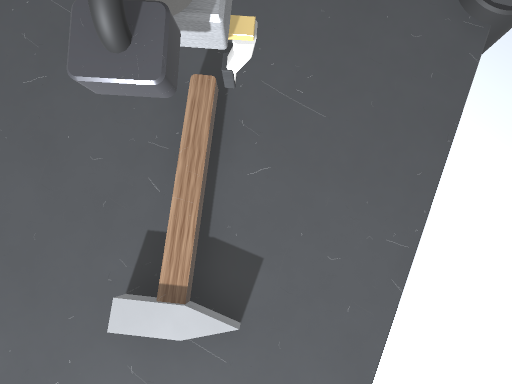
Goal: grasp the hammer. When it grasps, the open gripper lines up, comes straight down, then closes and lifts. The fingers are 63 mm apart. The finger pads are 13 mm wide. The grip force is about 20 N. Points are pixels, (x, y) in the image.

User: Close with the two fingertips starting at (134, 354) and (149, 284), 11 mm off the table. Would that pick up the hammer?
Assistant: Yes.

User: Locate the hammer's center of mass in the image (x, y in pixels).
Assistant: (169, 301)
